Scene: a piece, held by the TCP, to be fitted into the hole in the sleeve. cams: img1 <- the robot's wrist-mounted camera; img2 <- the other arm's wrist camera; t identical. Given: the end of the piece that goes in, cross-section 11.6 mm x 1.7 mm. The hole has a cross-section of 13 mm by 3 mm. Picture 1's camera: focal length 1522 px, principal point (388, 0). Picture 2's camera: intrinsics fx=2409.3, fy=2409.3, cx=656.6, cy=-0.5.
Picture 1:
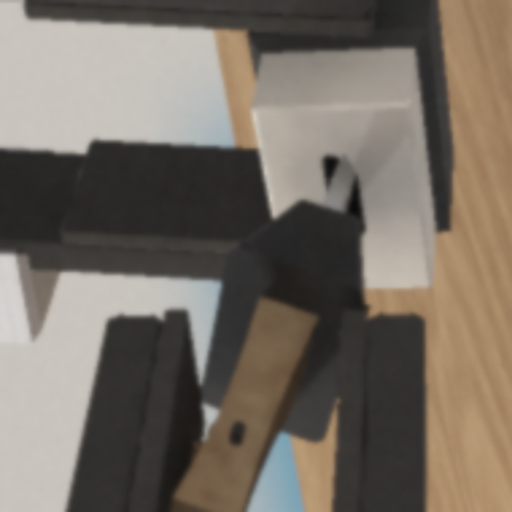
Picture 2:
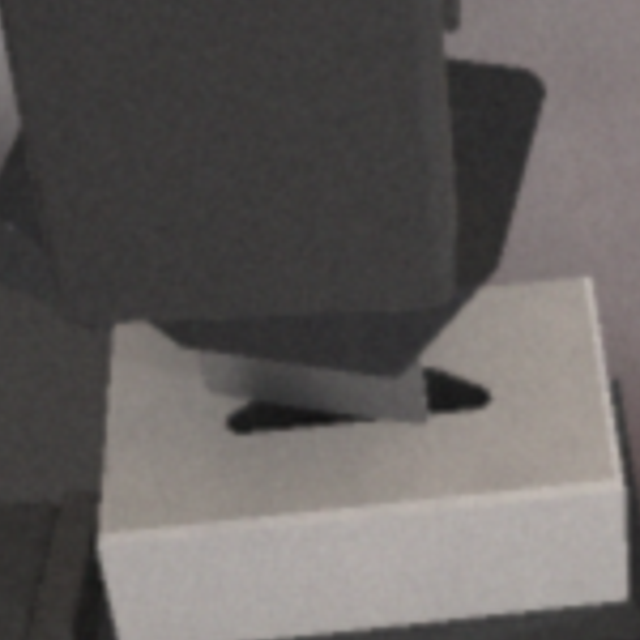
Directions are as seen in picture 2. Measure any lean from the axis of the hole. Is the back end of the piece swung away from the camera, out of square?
No

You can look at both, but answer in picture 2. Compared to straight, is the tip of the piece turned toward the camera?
No

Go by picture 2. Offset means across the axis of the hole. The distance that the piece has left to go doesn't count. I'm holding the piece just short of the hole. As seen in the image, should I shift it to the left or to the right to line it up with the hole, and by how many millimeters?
To the right, 1.8 mm

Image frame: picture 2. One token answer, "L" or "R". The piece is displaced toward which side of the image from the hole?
L

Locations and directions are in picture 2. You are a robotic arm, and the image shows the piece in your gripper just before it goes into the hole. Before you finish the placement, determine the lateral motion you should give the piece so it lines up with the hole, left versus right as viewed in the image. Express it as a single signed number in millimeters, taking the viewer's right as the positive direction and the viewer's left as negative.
+1.8 mm

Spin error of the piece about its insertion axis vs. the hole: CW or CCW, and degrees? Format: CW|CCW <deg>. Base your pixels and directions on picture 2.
CW 17

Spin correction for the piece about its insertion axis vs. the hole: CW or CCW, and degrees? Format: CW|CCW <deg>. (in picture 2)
CCW 17
